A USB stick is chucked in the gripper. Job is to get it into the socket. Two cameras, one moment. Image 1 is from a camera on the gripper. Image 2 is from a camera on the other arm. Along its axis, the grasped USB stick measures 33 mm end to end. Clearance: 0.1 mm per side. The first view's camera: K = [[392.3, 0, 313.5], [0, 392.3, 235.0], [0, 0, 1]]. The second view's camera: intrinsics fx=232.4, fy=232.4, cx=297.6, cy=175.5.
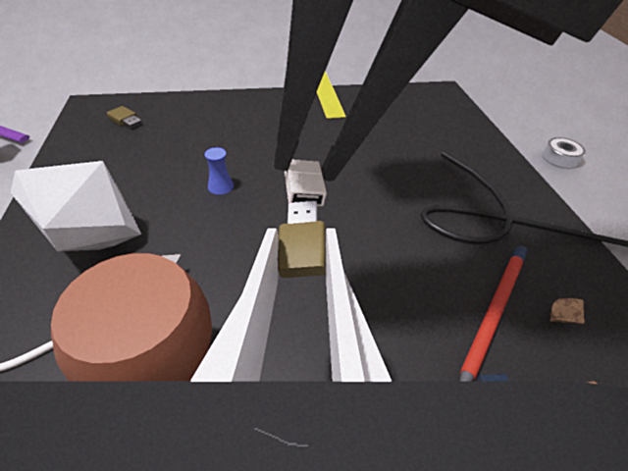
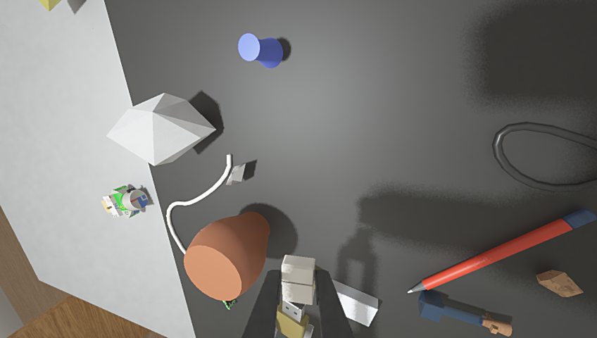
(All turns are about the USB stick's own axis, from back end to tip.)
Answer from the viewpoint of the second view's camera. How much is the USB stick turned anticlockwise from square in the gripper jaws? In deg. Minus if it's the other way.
-8
